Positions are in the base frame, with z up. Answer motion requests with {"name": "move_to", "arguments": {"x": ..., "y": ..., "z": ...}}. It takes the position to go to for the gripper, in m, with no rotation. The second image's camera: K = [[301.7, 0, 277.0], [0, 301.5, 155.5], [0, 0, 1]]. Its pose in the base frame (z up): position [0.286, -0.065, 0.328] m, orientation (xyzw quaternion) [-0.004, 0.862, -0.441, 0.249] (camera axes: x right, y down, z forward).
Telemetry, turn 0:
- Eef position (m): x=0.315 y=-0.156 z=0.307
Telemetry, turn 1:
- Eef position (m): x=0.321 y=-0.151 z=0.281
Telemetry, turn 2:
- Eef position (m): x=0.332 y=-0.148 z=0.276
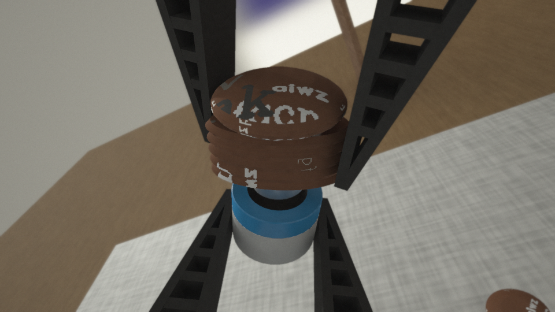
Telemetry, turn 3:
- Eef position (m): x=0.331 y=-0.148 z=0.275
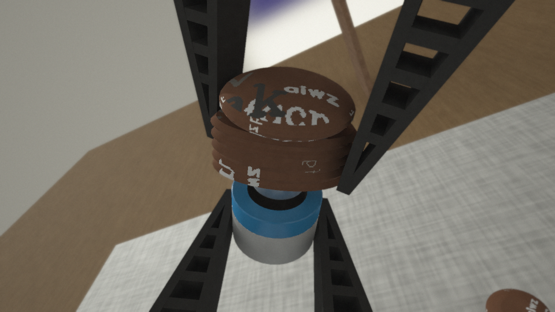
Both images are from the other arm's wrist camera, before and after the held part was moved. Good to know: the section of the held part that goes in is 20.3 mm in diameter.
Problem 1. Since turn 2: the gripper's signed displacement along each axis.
x=-0.001 y=0.000 z=-0.001
